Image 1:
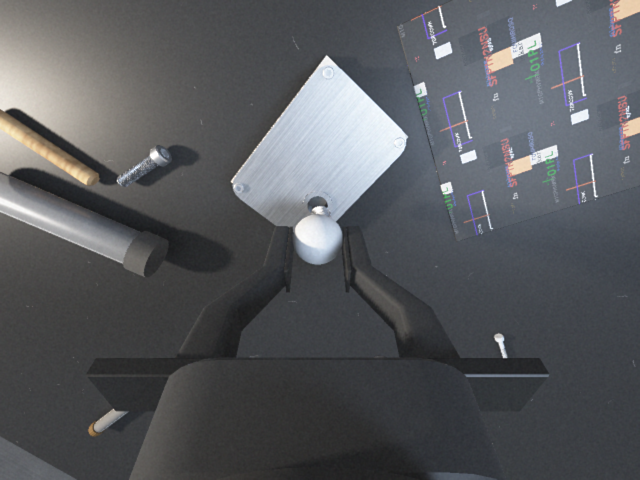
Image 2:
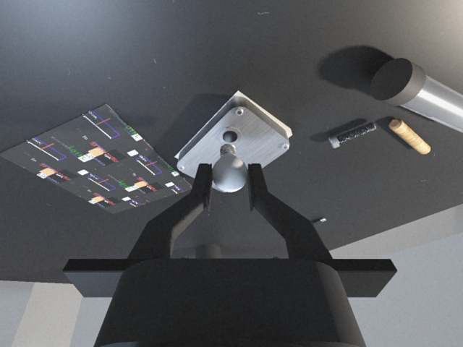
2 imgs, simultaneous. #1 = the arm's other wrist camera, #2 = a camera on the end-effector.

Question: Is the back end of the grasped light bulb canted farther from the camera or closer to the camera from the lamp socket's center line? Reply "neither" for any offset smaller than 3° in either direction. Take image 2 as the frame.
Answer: closer

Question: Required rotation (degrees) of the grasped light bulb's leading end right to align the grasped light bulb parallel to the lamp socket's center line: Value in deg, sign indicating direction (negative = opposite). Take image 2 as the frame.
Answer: +4

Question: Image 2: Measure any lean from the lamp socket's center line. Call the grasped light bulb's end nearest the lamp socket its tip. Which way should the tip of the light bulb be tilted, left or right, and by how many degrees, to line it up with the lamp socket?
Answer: Right, 4 degrees

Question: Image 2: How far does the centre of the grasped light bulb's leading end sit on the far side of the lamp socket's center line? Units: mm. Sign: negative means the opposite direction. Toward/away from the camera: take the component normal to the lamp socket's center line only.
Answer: +0.1

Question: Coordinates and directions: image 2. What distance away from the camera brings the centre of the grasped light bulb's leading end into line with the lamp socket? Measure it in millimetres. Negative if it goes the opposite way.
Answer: -0.1
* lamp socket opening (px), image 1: (317, 205)
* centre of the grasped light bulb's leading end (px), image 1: (320, 215)
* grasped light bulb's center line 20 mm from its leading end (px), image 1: (318, 232)
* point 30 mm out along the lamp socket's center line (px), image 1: (317, 226)
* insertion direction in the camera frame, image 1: [0.00, -0.45, 0.89]
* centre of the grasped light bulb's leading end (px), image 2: (227, 149)
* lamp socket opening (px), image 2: (230, 136)
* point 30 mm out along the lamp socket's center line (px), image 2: (230, 163)
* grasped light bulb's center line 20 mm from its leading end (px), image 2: (229, 167)
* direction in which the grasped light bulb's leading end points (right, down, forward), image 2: [-0.07, -0.70, 0.71]
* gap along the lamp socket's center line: 14.6 mm
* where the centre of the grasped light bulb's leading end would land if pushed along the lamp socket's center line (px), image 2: (227, 136)
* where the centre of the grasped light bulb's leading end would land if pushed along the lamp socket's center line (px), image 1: (320, 205)

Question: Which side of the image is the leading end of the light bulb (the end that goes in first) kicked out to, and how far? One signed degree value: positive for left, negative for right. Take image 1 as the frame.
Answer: -4°

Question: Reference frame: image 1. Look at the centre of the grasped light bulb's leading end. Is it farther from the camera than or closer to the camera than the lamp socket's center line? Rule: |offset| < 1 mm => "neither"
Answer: neither
